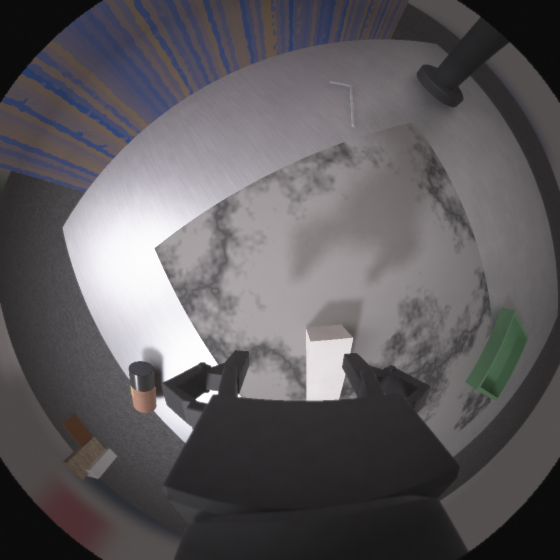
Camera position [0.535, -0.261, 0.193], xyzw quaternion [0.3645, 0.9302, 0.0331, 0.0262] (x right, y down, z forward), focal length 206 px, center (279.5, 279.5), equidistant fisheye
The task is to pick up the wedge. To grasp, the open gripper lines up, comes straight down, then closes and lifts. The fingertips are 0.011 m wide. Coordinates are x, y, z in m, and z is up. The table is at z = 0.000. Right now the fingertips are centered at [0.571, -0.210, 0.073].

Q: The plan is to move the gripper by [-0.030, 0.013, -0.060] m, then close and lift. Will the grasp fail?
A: Yes.

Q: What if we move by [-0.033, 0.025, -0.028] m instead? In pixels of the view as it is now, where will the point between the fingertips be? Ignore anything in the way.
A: [347, 338]

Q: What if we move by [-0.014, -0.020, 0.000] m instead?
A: [292, 325]
